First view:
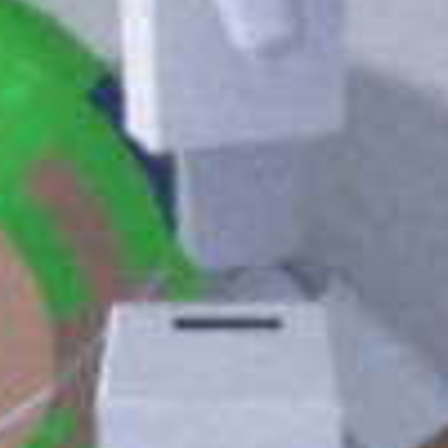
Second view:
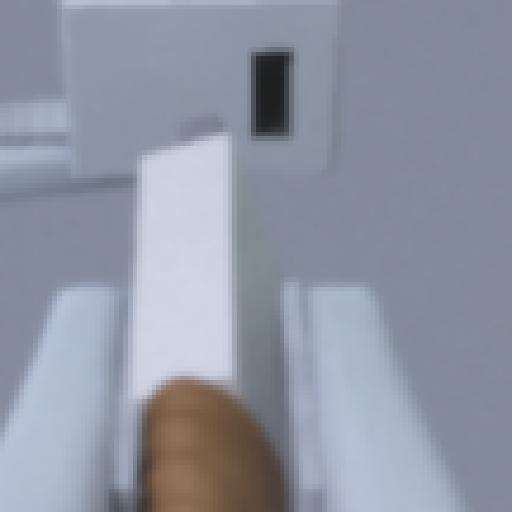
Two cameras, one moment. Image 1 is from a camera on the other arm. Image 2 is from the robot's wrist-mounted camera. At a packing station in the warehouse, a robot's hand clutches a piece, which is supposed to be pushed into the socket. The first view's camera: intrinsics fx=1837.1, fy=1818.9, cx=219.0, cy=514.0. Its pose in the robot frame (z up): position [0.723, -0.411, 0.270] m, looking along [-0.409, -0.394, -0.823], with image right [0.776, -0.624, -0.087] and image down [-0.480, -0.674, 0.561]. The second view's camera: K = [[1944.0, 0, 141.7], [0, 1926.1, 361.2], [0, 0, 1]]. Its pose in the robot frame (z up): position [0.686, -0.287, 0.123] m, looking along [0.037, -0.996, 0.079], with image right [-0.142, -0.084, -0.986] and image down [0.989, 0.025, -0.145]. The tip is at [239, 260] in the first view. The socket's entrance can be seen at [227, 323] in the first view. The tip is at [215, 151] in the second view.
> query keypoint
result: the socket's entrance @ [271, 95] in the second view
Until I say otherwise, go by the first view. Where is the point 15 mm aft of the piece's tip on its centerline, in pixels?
[235, 81]
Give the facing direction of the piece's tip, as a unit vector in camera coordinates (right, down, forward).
[0.03, 0.89, 0.45]
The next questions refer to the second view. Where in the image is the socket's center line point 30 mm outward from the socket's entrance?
[293, 298]
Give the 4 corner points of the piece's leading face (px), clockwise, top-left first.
[186, 120], [216, 112], [243, 180], [213, 189]
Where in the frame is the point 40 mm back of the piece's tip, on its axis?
[216, 447]
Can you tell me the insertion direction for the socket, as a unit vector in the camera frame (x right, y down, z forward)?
[-0.01, -0.64, 0.77]
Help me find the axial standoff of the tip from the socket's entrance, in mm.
7.4 mm
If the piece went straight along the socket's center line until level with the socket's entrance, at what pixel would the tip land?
[212, 105]
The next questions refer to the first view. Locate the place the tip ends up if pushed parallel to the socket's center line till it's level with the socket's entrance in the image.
[238, 343]
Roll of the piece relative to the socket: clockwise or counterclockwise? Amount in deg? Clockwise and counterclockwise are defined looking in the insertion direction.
Counterclockwise, 18 deg
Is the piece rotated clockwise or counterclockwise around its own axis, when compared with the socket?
Counterclockwise
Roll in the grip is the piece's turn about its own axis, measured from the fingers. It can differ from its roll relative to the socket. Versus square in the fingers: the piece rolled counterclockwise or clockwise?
Counterclockwise
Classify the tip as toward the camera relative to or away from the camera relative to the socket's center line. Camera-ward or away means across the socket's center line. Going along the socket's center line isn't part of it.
Toward
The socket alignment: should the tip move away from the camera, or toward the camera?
Away
